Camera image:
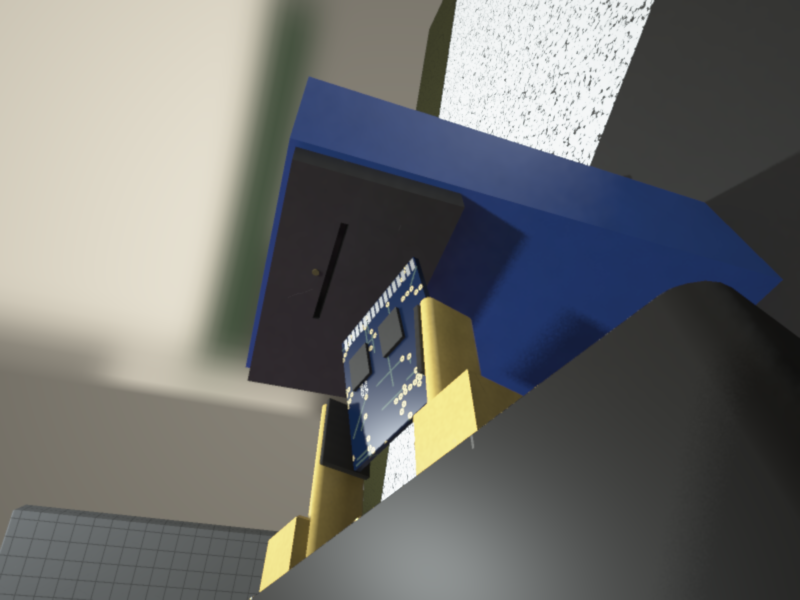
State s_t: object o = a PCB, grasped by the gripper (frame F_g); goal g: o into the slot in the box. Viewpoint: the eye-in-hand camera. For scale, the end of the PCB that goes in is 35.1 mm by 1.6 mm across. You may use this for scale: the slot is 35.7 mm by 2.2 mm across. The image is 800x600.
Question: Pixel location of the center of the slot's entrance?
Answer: (329, 274)
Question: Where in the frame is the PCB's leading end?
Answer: (377, 303)
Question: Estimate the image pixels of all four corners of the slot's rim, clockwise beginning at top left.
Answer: (340, 222), (349, 224), (319, 319), (312, 318)
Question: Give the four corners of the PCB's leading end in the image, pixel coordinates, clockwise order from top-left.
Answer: (413, 256), (418, 258), (346, 344), (341, 343)
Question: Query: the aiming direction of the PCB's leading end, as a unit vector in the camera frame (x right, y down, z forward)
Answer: [-0.14, -0.68, 0.72]
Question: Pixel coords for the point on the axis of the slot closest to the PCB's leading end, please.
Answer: (326, 303)
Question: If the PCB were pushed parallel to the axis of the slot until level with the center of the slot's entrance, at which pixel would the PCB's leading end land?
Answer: (377, 274)
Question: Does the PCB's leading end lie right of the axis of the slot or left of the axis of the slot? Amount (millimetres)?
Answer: 13.6 mm right
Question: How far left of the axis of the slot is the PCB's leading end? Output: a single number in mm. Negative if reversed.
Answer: -13.6
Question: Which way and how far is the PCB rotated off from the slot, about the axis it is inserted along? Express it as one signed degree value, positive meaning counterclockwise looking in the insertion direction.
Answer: -16°
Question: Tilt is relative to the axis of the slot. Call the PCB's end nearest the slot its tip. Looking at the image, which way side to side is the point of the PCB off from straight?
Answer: Left
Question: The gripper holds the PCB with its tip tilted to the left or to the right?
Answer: The tip is tilted to the left.
